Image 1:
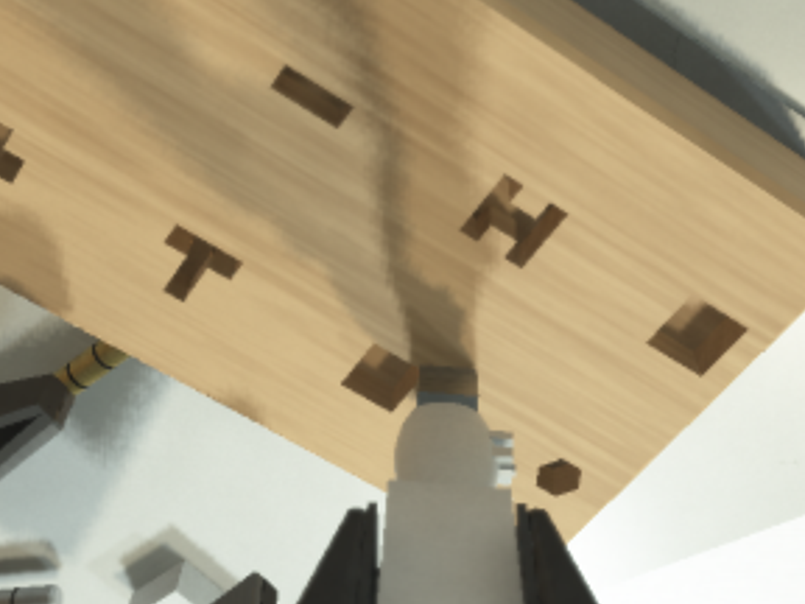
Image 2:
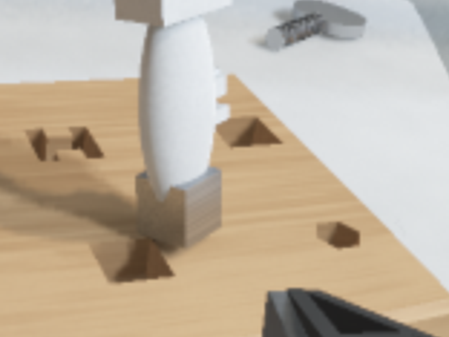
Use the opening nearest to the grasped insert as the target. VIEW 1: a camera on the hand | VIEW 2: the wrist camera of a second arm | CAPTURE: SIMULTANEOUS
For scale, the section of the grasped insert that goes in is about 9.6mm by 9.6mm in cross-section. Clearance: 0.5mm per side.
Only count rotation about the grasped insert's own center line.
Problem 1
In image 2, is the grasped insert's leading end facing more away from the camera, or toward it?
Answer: Away
